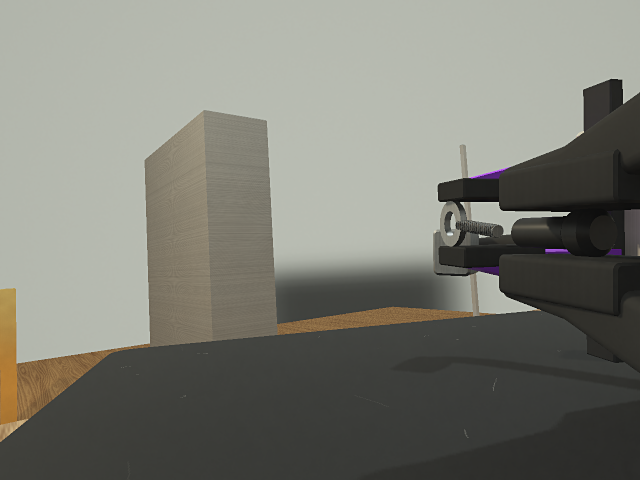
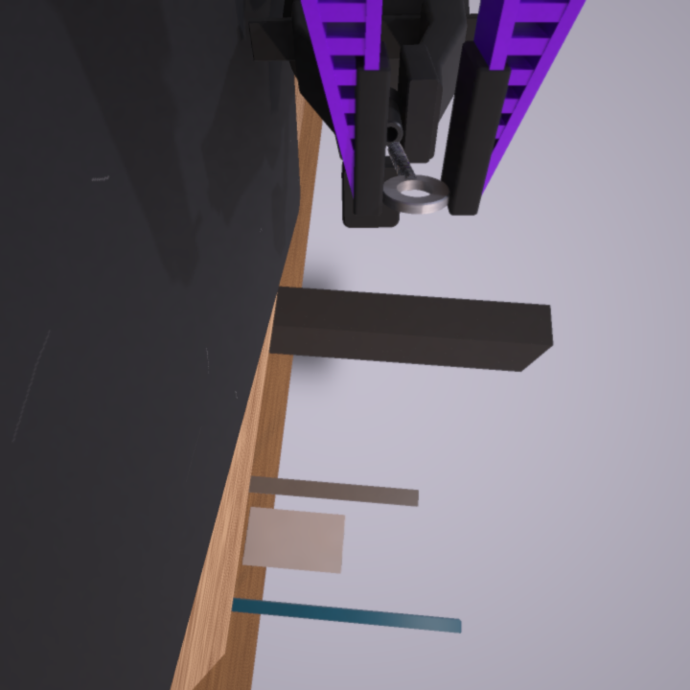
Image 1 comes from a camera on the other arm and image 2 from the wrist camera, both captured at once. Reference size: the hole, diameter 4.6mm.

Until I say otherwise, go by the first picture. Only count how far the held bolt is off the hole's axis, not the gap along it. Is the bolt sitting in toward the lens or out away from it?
out
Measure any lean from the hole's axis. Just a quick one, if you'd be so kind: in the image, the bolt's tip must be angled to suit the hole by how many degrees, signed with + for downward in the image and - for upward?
-6°
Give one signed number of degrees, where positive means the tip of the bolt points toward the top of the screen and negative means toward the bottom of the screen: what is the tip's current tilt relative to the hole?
-6
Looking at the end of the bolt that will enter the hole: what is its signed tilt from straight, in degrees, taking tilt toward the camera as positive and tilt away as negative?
5°
